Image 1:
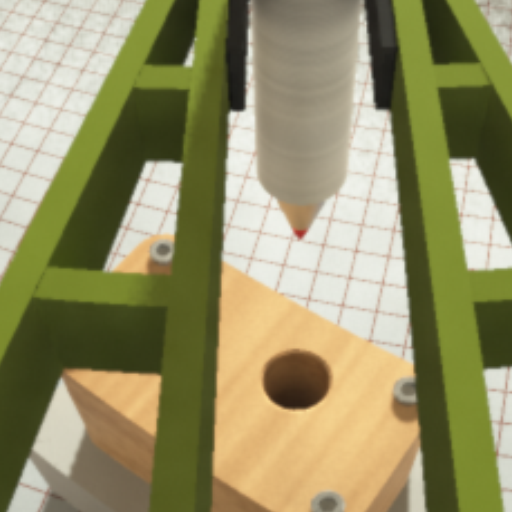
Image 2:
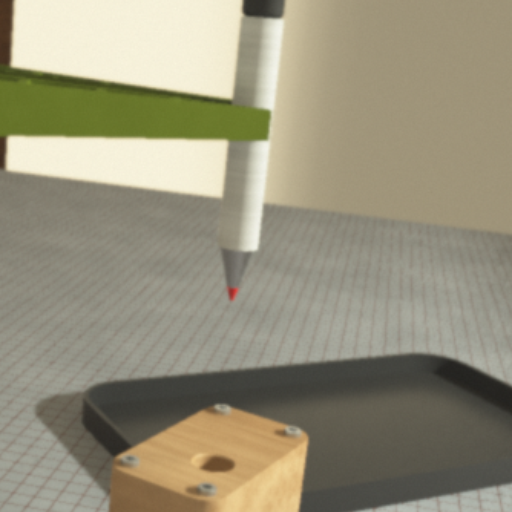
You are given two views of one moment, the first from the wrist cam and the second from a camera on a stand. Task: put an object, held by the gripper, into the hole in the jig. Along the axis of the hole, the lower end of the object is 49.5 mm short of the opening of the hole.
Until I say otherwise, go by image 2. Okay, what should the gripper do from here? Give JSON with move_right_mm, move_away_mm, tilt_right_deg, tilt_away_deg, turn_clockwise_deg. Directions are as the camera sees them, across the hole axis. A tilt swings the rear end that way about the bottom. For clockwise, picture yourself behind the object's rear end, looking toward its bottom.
{"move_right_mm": -0.1, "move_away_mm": 0.0, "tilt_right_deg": 0, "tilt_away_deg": 0, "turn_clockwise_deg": 0}
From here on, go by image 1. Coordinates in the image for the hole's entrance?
(296, 380)
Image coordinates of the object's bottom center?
(300, 235)
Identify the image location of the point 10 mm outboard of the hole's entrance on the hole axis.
(297, 357)
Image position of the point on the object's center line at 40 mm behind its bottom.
(305, 27)
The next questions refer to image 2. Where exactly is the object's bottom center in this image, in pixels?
(231, 299)
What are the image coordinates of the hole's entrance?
(213, 462)
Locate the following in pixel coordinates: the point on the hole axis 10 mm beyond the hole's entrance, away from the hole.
(216, 430)
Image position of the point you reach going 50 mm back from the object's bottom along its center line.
(250, 120)
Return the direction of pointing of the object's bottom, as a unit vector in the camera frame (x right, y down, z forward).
[-0.09, 0.96, 0.25]
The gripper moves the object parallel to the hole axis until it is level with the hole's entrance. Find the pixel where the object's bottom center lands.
(213, 462)
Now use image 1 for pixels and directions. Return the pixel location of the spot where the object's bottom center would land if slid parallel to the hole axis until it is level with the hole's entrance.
(296, 379)
